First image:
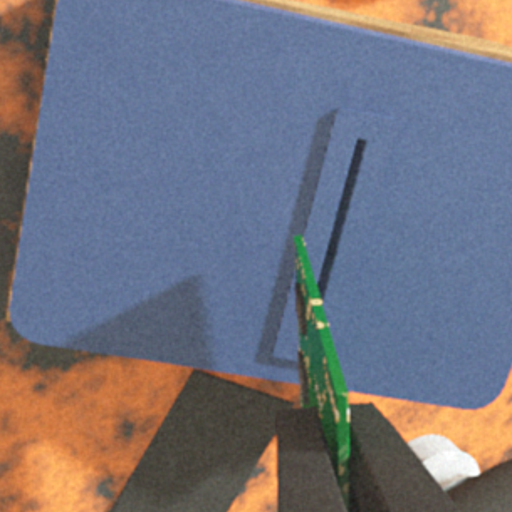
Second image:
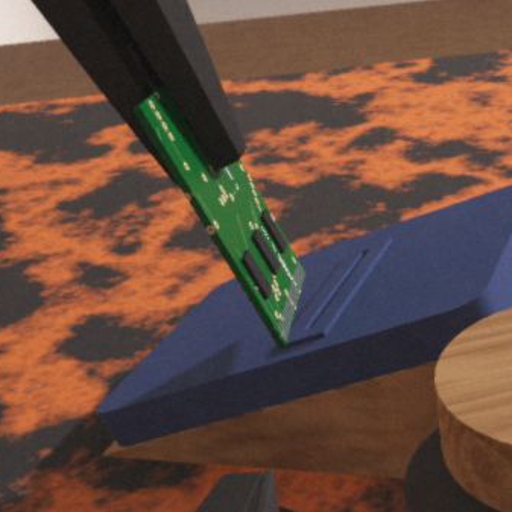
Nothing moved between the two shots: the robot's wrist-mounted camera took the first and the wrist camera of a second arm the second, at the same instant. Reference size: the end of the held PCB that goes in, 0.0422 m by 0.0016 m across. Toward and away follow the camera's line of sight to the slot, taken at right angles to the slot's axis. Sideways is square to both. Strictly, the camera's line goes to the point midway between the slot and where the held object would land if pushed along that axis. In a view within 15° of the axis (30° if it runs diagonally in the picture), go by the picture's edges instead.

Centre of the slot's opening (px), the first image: (333, 243)
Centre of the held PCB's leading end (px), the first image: (301, 333)
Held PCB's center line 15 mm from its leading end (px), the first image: (310, 372)
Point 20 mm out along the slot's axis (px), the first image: (354, 283)
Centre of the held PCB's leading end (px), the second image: (294, 308)
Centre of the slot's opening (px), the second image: (338, 286)
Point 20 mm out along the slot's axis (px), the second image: (302, 214)
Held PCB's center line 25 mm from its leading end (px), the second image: (238, 214)
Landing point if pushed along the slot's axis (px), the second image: (303, 324)
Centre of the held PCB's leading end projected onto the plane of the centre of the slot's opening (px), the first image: (298, 324)
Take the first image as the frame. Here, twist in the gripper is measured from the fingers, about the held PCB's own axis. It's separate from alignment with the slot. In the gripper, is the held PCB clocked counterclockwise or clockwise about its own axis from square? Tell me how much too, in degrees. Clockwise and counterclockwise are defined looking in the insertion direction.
0°
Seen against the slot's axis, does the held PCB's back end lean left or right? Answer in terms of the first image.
Left
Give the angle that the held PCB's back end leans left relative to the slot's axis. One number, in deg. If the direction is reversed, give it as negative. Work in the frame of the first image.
3
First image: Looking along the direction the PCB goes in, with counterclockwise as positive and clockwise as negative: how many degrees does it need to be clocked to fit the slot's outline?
-16°
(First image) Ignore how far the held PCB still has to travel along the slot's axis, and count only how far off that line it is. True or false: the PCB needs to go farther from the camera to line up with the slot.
False
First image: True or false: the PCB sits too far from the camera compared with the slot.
True
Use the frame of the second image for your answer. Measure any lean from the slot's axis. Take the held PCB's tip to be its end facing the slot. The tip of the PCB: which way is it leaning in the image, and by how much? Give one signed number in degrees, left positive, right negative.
-3°
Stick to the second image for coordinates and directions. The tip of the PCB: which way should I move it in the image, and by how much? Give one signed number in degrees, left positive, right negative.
3°
